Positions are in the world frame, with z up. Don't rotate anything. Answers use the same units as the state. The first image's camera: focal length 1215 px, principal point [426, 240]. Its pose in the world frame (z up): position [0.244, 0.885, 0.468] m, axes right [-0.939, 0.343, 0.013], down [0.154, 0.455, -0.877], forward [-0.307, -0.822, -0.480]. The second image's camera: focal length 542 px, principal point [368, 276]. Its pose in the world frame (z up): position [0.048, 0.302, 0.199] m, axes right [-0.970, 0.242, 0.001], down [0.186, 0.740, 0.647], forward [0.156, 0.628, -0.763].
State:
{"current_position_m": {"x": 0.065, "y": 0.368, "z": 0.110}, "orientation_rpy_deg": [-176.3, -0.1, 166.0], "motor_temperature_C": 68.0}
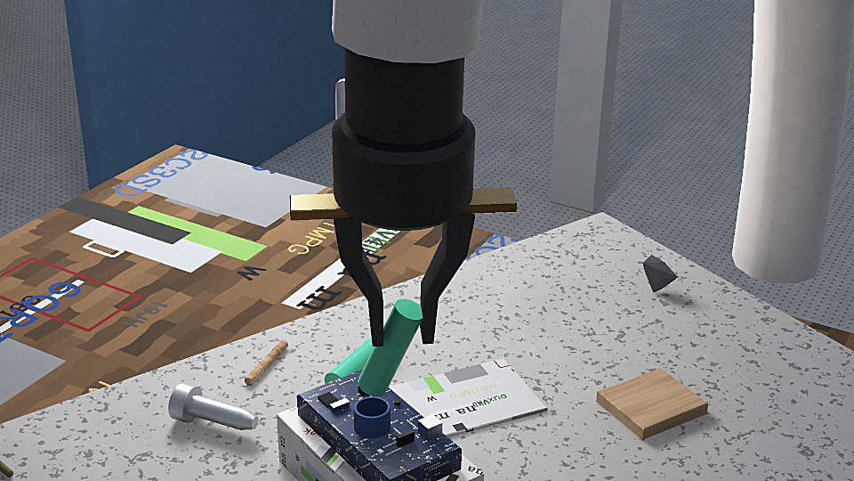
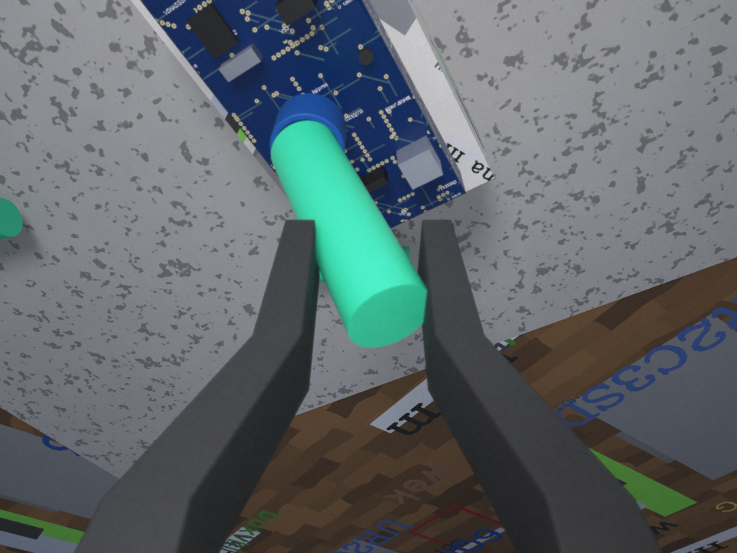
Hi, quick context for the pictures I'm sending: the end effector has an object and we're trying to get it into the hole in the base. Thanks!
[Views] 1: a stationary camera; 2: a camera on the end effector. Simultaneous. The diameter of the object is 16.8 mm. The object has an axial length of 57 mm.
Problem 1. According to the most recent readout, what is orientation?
[-176.3, -0.1, 166.0]
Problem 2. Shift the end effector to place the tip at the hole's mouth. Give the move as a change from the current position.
{"x": 0.002, "y": 0.005, "z": -0.011}
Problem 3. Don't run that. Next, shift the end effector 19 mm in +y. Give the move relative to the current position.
{"x": 0.000, "y": 0.019, "z": 0.000}
